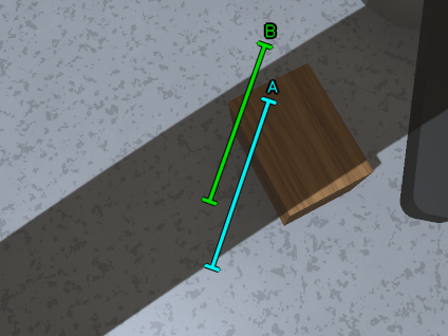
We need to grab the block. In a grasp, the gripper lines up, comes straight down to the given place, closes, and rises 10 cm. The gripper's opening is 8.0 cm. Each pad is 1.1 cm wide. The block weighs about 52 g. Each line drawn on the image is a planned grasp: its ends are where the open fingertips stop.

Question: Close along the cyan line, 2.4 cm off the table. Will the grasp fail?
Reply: Yes
